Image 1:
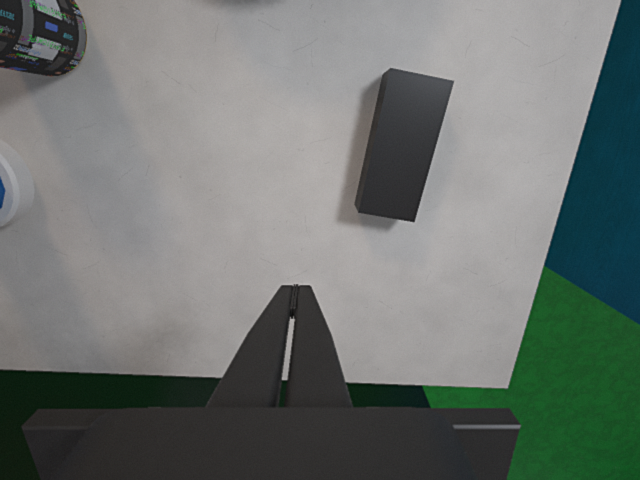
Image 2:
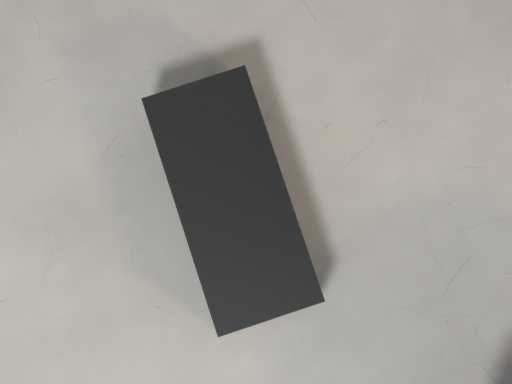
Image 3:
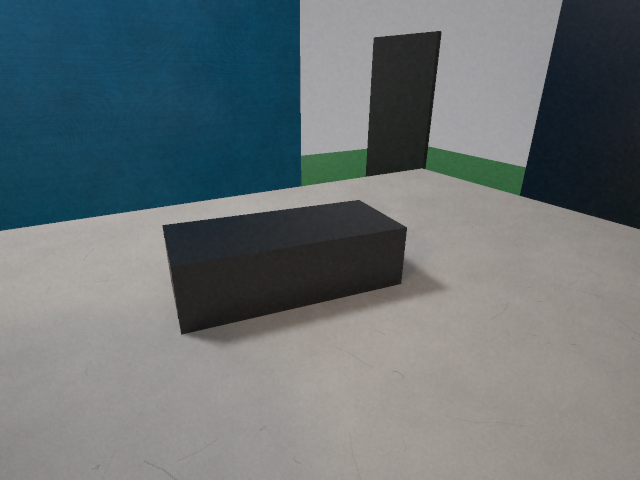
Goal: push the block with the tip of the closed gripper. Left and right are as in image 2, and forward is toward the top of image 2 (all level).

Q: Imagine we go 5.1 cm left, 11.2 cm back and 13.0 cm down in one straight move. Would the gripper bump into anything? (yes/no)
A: no
